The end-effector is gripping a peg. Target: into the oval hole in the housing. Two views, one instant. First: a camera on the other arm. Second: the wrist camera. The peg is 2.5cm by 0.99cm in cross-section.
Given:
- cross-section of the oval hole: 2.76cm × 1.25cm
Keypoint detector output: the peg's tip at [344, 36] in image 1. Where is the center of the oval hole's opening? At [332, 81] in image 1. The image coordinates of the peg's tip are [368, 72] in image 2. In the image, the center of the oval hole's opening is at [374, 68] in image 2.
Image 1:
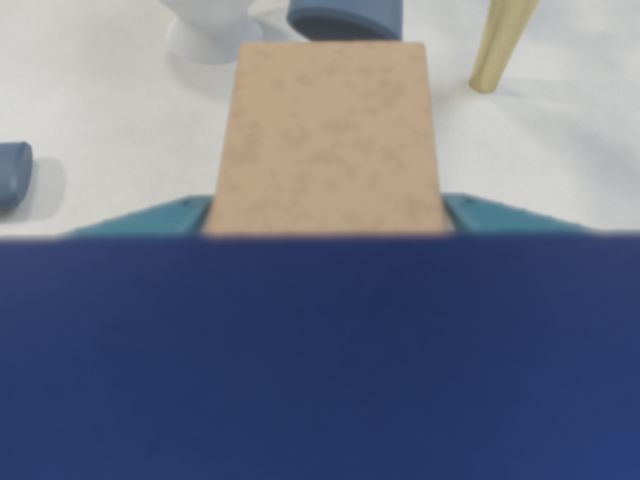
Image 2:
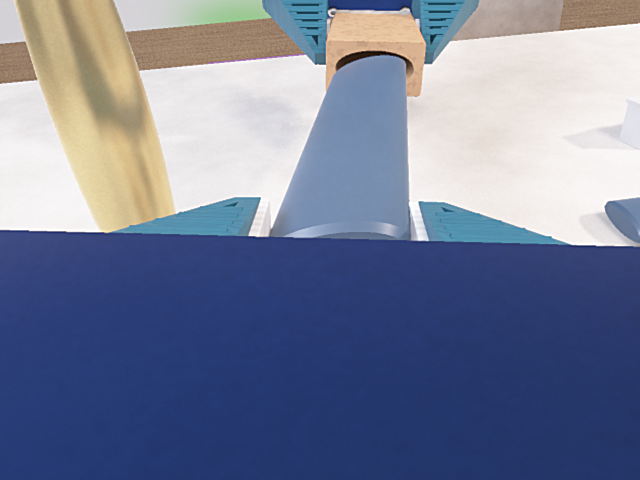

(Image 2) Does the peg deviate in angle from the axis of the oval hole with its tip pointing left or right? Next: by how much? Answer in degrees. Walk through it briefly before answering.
Tip at [368, 72]
50 mm back along its center line: [358, 124]
If it were straight, that would be at [369, 123]
The difference has a component of 11.6 px left
At about 3.97 px/mm, that's 11.6 / 3.97 = 2.9 mm
Its rear end leans asin(2.9 / 50) = 3° that way, so its tip points right
Final answer: right, 3°
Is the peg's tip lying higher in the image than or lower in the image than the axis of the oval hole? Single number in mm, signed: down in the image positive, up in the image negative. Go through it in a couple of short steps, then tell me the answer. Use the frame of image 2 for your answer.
Tip at [368, 72], oval hole at [374, 68]
Gap along the axis ≈ 11.3 mm
Pushed straight in, it lands at [368, 63]
Its miss has a component of 4.8 px up in the image
Scale that way ≈ 2.93 px/mm
Offset = 4.8 / 2.93 = 1.6 mm
Final answer: -1.6
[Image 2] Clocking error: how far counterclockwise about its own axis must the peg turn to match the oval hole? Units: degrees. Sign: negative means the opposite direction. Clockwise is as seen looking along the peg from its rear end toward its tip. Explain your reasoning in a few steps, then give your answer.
Across its tip, its midline runs from [336, 79] to [401, 64]
Matched to the oval hole, that would run from [335, 70] to [401, 73]
So it's rolled about 15° counterclockwise
Final answer: -15
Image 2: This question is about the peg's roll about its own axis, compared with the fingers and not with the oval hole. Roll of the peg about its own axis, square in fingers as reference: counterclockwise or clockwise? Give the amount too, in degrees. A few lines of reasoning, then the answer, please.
Across its tip, its midline runs from [336, 79] to [401, 64]
Square in the fingers, that would run from [335, 70] to [401, 73]
So it's rolled about 15° counterclockwise
Final answer: counterclockwise, 15°
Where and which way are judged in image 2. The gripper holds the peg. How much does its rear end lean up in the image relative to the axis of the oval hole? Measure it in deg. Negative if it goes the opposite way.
-1
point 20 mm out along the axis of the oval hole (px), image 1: [334, 17]
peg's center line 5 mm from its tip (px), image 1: [346, 21]
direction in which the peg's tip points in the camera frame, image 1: [-0.09, 0.85, -0.52]
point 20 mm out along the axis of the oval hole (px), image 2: [375, 84]
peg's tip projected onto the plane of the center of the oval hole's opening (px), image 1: [344, 74]
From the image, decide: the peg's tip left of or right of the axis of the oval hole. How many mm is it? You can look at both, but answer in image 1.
right, 2.2 mm
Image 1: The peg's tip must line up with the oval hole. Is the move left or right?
left
